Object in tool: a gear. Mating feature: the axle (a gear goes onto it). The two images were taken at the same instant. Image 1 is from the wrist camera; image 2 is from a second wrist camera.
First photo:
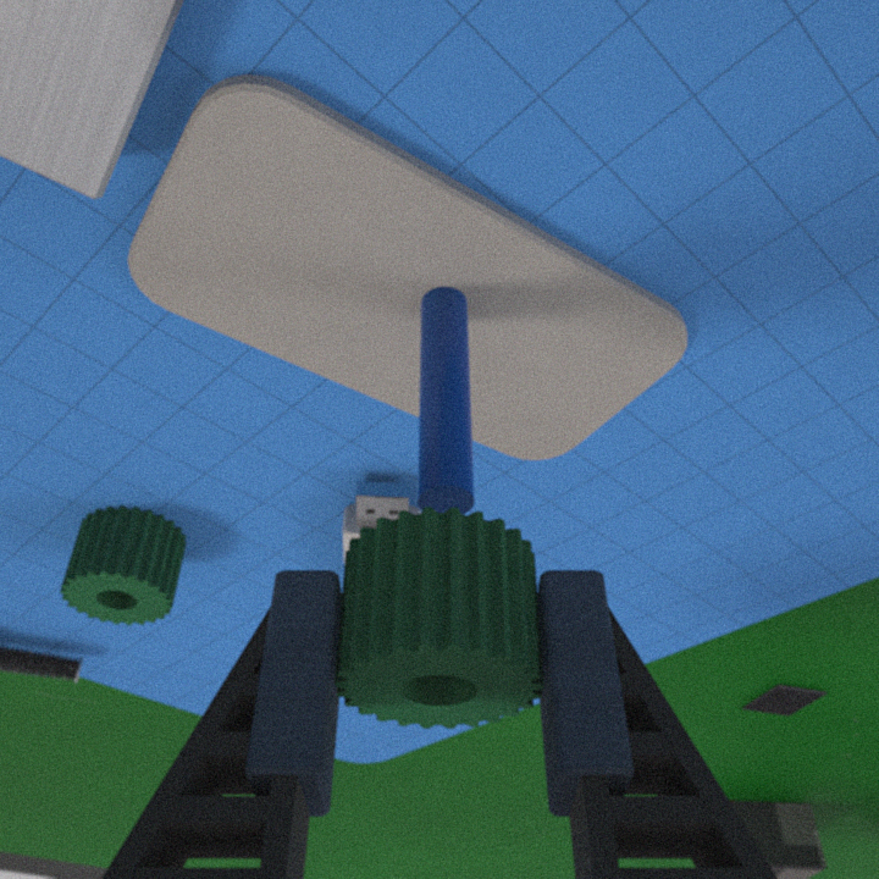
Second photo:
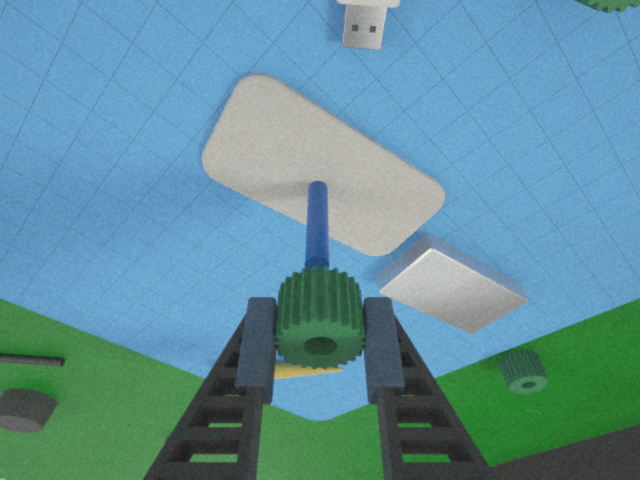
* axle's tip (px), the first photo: (446, 502)
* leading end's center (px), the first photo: (440, 559)
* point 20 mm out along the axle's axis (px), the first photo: (447, 627)
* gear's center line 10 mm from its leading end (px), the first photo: (439, 627)
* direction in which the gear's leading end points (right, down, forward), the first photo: [0.01, -0.78, 0.63]
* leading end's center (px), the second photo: (319, 293)
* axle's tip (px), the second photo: (317, 265)
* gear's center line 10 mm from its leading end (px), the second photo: (319, 320)
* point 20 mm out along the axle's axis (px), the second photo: (316, 315)
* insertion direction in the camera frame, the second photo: [0.00, -0.69, 0.73]
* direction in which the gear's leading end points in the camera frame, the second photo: [-0.01, -0.68, 0.74]
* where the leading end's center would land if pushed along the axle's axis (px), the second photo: (319, 268)
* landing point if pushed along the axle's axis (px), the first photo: (439, 495)
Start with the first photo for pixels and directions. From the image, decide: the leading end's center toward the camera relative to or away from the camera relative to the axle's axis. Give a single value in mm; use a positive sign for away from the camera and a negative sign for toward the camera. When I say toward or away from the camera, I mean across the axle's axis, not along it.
-1.6
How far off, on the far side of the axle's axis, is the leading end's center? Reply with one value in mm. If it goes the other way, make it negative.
-1.6
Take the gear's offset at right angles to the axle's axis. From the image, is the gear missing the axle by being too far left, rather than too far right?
Yes
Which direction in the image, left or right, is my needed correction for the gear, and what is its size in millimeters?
Right, 0.9 mm
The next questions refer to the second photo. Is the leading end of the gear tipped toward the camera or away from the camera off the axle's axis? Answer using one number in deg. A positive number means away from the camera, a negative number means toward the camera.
0.8
